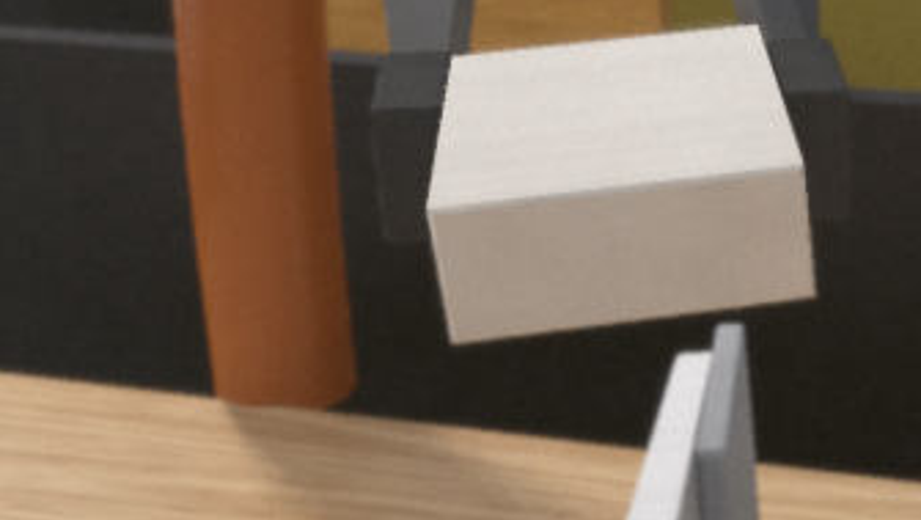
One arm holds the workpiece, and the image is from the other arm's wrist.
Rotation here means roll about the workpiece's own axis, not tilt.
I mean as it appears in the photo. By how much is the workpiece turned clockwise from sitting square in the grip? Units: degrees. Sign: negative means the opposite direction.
-4

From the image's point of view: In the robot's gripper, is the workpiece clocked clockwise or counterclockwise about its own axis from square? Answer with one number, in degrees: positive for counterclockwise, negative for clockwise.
4

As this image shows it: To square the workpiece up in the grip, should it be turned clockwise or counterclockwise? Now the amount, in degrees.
Clockwise, 4°
